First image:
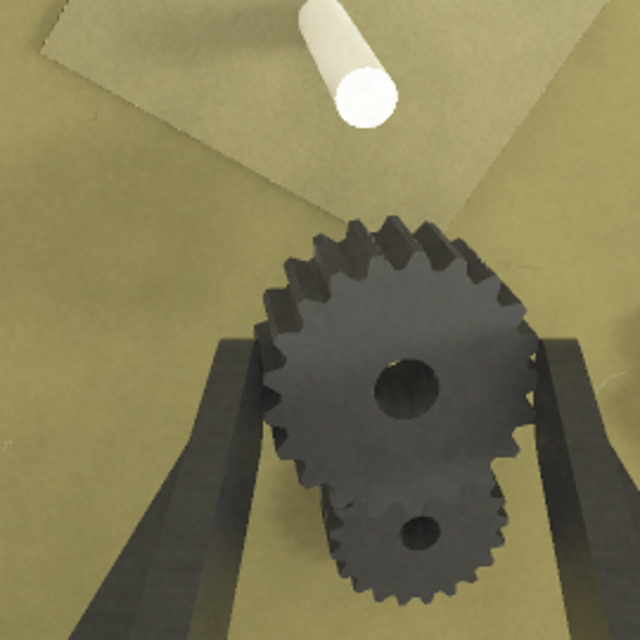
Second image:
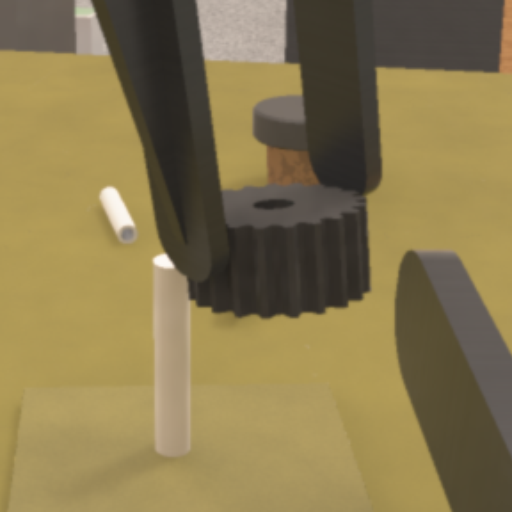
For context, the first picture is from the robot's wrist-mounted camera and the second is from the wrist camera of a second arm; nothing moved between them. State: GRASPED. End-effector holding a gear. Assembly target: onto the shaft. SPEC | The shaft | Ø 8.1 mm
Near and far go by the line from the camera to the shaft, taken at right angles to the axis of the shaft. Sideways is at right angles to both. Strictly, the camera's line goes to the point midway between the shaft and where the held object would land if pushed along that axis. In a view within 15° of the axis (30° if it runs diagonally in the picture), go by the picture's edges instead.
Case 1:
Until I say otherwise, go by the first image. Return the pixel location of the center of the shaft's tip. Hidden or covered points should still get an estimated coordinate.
(366, 98)
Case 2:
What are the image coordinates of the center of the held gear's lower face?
(382, 340)
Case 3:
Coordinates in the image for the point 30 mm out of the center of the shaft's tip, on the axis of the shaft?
(411, 176)
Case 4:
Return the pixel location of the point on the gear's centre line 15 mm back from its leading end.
(403, 382)
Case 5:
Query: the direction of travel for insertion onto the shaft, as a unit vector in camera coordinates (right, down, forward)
[-0.19, -0.40, 0.90]
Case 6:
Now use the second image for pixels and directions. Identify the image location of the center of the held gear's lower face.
(278, 289)
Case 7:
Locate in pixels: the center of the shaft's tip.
(171, 260)
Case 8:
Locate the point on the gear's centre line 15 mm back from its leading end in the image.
(274, 216)
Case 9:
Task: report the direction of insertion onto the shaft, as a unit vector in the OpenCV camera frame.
[0.02, 0.95, 0.30]
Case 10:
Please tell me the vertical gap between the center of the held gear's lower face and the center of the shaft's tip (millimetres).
4.8 mm
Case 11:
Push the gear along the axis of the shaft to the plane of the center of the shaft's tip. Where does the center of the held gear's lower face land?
(278, 311)
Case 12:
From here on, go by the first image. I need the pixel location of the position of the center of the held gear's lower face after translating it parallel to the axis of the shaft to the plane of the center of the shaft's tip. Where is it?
(376, 324)
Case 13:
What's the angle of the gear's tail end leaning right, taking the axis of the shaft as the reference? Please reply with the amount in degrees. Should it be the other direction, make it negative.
+3
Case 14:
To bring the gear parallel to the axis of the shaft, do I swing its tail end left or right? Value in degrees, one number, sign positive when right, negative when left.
-3
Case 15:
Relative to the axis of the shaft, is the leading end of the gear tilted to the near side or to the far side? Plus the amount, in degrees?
Far side, 7°
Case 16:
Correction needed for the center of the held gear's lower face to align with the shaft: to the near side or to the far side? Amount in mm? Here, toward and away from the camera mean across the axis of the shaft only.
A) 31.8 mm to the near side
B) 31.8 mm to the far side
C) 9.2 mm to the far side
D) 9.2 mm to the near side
A
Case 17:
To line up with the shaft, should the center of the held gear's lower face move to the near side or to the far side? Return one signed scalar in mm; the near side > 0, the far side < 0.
+31.8
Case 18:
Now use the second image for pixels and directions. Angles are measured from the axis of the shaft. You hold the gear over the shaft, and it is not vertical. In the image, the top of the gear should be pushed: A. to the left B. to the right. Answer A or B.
B
